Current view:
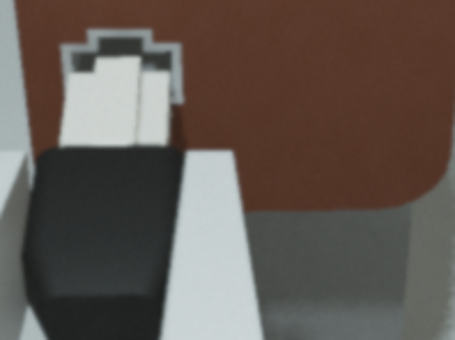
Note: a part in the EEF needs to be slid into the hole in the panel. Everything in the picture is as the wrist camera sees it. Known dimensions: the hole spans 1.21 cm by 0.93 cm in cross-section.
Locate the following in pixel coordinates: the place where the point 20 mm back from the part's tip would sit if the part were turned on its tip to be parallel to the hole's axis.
(109, 213)
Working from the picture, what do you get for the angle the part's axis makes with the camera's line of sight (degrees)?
40
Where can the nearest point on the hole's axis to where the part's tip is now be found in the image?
(120, 93)
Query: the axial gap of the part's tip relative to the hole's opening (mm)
3.5
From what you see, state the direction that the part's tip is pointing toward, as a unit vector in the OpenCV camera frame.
[-0.03, -0.56, 0.83]
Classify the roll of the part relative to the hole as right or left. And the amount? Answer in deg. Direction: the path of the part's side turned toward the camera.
0°
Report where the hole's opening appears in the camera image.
(122, 74)
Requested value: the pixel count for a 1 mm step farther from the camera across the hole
6.4
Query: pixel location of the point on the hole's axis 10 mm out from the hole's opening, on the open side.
(117, 129)
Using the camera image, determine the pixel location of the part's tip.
(120, 92)
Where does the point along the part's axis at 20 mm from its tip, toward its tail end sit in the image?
(110, 214)
